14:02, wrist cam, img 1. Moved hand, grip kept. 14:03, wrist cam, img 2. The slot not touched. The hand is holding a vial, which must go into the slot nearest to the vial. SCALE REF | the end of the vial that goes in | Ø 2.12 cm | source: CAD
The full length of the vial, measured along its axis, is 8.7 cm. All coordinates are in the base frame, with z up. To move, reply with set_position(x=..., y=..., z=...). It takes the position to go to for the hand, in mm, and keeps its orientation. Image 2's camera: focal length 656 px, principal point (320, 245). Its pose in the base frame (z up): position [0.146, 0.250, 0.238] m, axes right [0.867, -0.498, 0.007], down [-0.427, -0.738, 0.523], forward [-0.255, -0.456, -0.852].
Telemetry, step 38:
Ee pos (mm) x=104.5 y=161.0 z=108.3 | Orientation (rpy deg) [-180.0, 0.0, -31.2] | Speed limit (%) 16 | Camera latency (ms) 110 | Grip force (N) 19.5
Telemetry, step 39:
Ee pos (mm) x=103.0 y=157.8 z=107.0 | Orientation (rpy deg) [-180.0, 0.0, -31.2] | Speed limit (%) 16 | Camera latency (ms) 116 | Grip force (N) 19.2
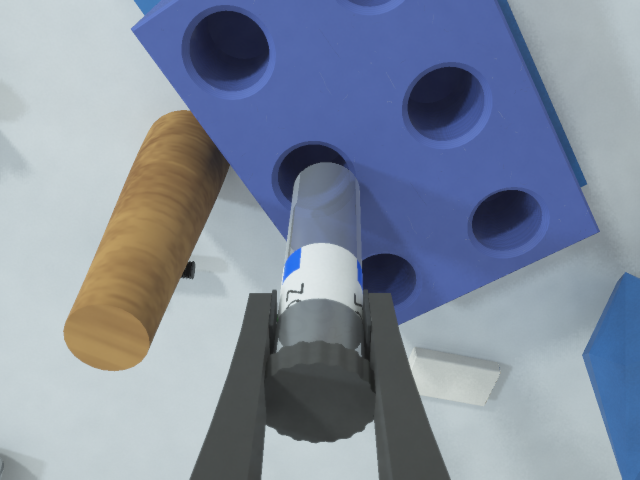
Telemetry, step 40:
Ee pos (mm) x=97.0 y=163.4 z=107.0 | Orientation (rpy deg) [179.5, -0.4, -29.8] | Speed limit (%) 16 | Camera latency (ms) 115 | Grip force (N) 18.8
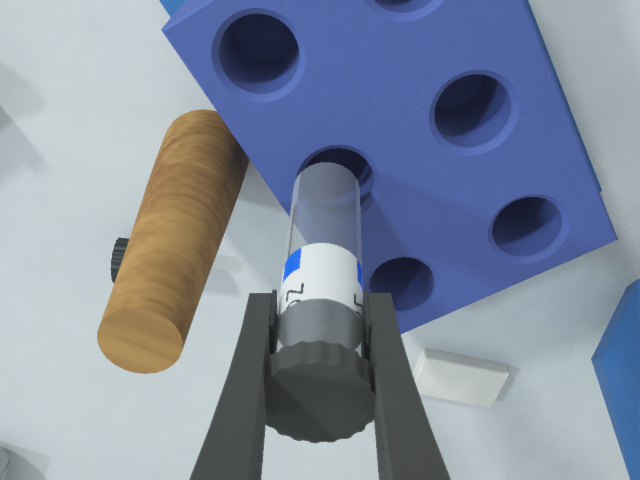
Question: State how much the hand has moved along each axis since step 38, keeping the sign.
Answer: x=-7.5 y=2.4 z=-1.3
